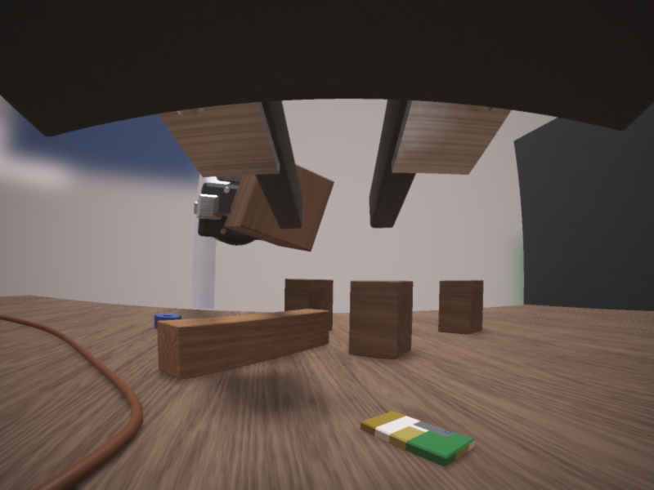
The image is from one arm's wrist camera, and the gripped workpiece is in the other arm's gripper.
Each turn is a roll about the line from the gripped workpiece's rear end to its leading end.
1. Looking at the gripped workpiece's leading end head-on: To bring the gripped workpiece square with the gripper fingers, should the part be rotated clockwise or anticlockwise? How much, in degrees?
Anticlockwise, 15°

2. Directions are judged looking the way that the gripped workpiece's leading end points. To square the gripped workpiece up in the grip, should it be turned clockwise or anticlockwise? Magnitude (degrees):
Clockwise, 15°

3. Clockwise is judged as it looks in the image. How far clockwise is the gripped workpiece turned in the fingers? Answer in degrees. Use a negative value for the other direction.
15
